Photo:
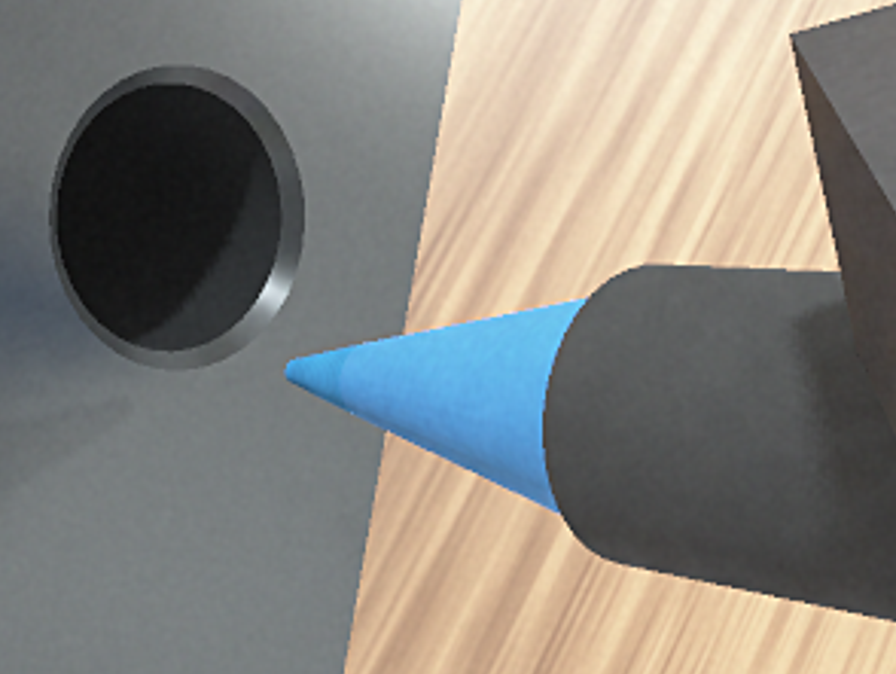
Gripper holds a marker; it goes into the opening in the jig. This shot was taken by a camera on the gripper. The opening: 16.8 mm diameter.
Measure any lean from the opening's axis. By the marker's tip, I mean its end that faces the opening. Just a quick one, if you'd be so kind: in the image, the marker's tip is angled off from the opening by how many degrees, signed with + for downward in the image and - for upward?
+2°

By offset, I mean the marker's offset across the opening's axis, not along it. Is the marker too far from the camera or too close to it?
Too far from the camera, by 4.9 mm.

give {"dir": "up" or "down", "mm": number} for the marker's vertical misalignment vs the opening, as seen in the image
{"dir": "down", "mm": 8.5}

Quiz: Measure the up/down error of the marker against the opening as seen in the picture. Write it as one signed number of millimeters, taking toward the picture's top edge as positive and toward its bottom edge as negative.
-8.5 mm
